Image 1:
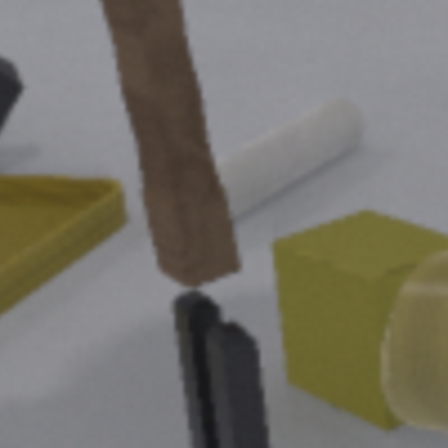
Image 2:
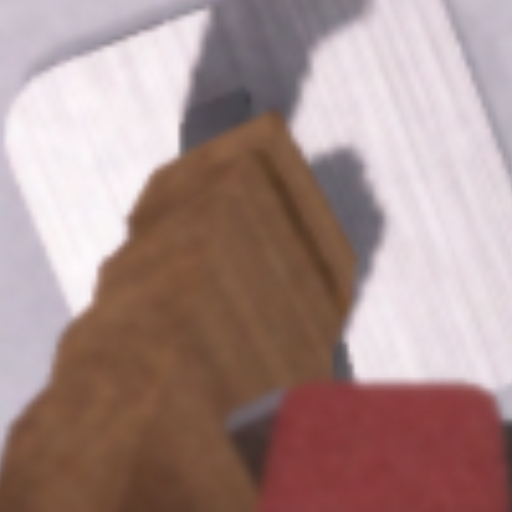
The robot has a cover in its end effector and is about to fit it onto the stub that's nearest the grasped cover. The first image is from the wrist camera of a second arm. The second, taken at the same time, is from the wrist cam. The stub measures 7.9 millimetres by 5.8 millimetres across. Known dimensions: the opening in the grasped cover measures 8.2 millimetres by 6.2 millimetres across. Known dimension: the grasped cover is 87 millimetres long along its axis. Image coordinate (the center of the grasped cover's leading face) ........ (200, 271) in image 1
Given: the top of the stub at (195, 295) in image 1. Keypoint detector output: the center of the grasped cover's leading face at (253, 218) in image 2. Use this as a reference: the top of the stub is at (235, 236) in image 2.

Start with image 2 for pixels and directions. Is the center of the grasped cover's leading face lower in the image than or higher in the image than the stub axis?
higher

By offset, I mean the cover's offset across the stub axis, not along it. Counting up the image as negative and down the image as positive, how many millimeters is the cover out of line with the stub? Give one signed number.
-1.8 mm

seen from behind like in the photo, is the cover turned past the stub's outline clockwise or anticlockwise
anticlockwise

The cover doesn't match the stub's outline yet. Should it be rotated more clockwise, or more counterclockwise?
It should be rotated more clockwise.

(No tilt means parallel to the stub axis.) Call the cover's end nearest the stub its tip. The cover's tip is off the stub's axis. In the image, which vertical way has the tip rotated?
Up

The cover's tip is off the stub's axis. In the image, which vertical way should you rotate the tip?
Down

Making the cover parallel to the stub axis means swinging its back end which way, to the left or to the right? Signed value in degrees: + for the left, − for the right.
-4.7
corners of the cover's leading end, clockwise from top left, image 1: (157, 271), (211, 251), (243, 270), (188, 291)
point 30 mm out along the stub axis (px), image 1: (172, 119)
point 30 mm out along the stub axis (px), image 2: (240, 326)
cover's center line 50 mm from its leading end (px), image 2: (187, 424)
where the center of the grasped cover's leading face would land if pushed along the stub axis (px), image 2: (253, 209)
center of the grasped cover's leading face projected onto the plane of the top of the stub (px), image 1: (203, 291)

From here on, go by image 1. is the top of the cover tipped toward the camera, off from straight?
yes

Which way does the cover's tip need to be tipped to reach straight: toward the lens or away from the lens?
Toward the lens, by 1.7°.
